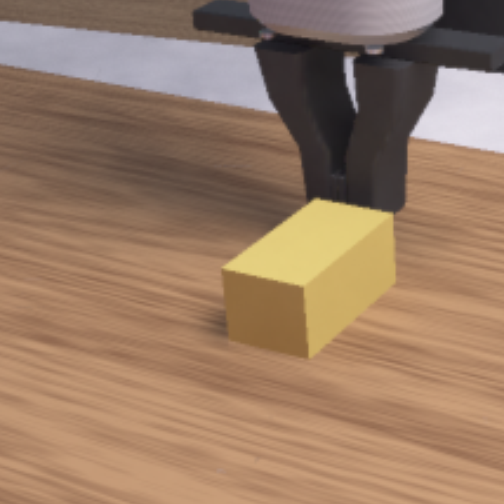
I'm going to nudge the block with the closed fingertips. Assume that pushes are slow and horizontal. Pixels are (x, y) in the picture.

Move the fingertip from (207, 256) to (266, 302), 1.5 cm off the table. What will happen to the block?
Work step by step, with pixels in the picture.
In the picture, it goes mostly right.
The center of mass is at (312, 275). Projected to the push's height, it's at (311, 264).
The push's line passes below the center of mass.
Pushing right, below the center of mass, turns it counterclockwise.
Answer: It slides, and turns counterclockwise by about 45° (seen from above).
